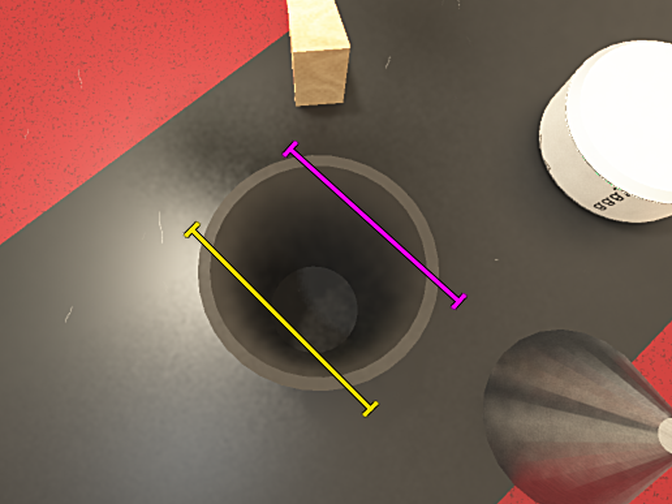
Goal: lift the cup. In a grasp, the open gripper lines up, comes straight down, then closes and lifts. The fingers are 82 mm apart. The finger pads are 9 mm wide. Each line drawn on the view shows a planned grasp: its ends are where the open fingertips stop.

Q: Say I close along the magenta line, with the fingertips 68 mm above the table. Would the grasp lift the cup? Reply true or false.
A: false
